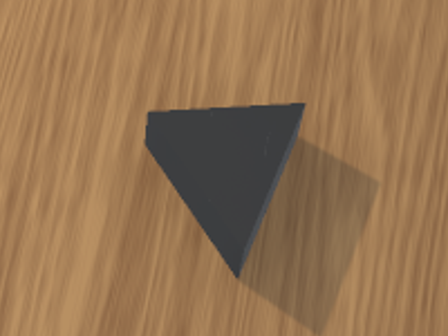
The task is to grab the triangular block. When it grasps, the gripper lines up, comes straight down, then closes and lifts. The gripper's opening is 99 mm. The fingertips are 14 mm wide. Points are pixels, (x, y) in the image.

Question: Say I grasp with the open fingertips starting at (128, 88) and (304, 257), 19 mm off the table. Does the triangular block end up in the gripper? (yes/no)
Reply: yes
